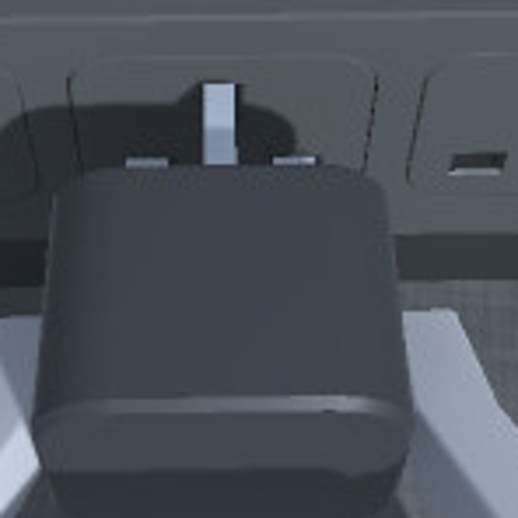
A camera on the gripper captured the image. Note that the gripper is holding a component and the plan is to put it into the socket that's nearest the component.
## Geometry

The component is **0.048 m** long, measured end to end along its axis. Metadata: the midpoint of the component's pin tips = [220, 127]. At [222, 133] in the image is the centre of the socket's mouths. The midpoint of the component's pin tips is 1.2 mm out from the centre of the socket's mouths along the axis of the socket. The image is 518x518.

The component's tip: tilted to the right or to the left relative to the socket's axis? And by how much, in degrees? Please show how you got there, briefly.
Tip at [220, 127]
30 mm back along its center line: [222, 327]
If it were straight, that would be at [222, 327]
The difference has a component of 0.2 px to the left
At about 7.81 px/mm, that's 0.2 / 7.81 = 0.0 mm
Its tail end leans asin(0.0 / 30) = 0° that way
So: 0 deg

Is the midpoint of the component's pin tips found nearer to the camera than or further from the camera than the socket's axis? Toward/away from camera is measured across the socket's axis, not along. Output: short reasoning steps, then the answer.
Tip at [220, 127], socket at [222, 133]
Gap along the axis ≈ 1.2 mm
Pushed straight in, it lands at [219, 120]
Its miss has a component of 12.5 px nearer to the camera
Scale that way ≈ 3.76 px/mm
Offset = 12.5 / 3.76 = 3.3 mm
So: nearer
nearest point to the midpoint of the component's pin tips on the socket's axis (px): [222, 140]
